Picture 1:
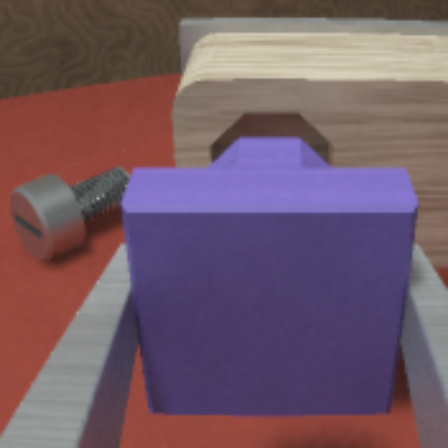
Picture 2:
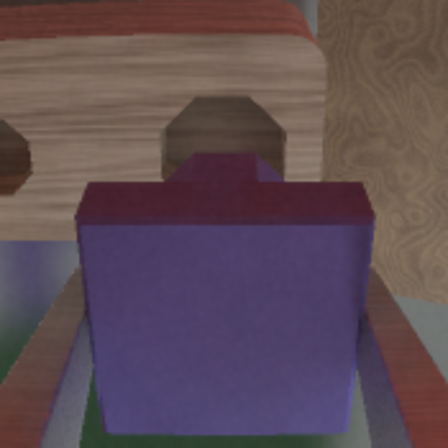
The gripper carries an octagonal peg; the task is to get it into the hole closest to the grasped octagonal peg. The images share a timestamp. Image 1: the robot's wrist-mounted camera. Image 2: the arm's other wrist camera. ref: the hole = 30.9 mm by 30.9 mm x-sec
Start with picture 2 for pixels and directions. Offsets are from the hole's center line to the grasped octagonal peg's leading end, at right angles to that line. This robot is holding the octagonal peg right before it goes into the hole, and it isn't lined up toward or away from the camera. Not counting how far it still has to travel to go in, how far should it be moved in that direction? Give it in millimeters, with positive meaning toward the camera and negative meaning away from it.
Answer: +4.0 mm

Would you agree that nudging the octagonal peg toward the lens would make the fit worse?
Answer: No

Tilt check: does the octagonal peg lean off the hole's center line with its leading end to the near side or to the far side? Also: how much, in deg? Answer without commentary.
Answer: 0.0°

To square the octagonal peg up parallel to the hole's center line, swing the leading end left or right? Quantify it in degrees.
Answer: 0.0°
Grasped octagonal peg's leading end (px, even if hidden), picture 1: (269, 198)
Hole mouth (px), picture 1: (271, 168)
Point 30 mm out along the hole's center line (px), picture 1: (272, 228)
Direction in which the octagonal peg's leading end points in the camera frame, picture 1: [0.00, -0.49, 0.87]
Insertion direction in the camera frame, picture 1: [0.00, -0.49, 0.87]
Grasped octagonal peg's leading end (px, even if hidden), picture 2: (225, 214)
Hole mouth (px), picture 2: (223, 155)
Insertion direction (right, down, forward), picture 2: [0.00, -0.49, 0.87]
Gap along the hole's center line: 23.3 mm
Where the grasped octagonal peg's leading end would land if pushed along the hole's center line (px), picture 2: (225, 170)
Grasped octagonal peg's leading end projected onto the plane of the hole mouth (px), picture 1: (269, 154)
